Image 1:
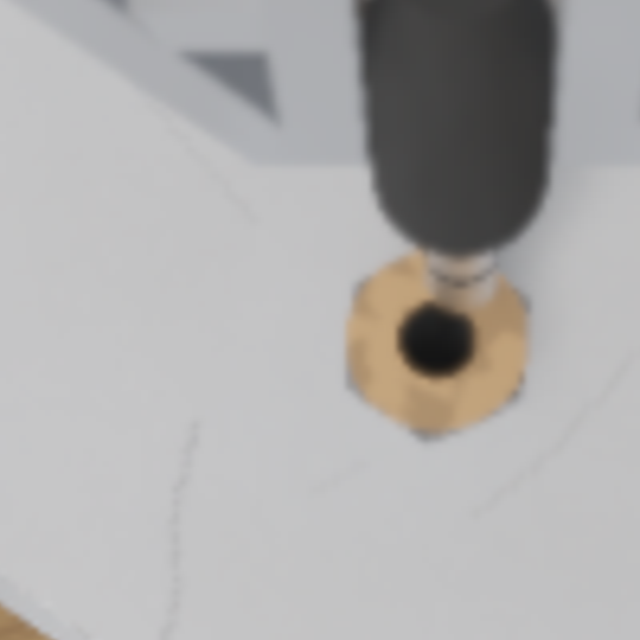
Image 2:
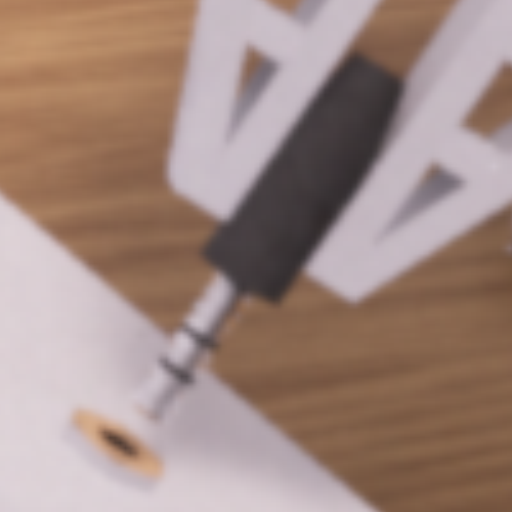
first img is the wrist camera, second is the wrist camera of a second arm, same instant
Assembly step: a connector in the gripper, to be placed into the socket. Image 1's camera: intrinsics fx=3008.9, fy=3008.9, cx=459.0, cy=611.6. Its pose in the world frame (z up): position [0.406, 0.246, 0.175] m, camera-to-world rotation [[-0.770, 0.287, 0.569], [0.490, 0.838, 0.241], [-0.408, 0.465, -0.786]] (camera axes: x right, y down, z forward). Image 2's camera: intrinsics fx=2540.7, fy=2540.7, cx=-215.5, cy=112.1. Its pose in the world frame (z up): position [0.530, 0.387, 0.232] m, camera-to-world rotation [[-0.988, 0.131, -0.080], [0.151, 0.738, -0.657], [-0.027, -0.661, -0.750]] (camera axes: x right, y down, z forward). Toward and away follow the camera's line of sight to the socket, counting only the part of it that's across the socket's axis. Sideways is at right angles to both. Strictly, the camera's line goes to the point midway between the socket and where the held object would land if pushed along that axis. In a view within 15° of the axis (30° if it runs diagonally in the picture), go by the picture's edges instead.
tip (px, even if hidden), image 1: (461, 282)
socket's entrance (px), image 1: (437, 339)
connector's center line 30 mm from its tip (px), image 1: (458, 18)
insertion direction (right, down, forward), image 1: [0.03, 0.12, 0.99]
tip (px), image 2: (147, 414)
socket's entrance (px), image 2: (118, 442)
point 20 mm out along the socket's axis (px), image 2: (247, 252)
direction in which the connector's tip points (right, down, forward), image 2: [-0.53, 0.84, 0.15]
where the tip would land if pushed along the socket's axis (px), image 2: (130, 440)
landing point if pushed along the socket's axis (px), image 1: (462, 294)
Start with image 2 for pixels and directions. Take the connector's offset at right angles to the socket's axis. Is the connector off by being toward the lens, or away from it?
Away from the lens, 3 mm.
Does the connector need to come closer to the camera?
Yes.
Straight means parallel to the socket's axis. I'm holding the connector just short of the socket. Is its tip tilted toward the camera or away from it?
Toward the camera.
